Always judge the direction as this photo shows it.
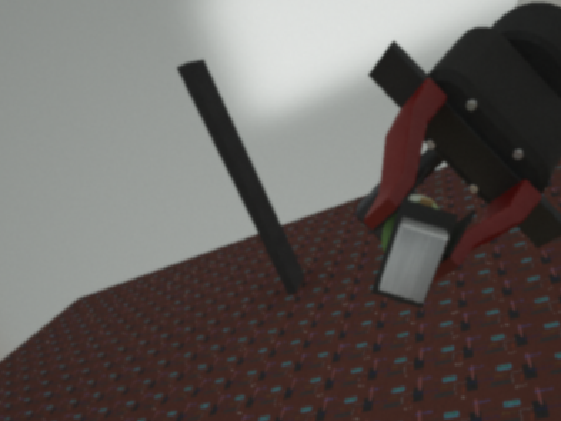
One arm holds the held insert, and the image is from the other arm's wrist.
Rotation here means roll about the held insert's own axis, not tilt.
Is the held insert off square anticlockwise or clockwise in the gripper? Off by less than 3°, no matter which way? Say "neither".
anticlockwise
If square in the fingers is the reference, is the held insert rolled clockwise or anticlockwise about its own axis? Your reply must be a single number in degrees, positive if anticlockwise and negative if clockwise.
+26
